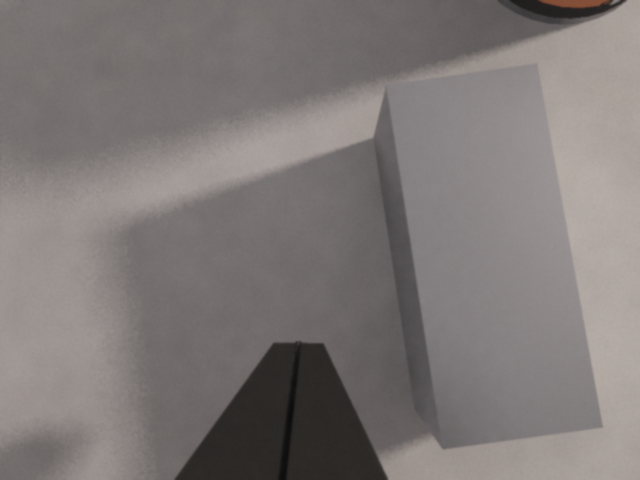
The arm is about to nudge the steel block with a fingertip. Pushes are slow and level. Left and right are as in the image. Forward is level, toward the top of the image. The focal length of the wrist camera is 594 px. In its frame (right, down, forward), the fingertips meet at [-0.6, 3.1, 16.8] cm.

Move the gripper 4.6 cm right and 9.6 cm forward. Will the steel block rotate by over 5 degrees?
Yes
